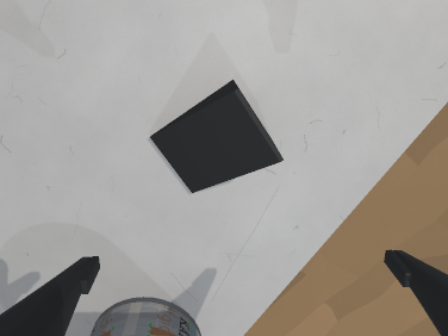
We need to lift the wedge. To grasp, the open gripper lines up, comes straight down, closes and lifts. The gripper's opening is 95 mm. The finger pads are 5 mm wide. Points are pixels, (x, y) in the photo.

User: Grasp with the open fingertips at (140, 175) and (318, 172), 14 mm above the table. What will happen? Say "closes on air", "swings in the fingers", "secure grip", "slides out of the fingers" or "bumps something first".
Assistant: slides out of the fingers
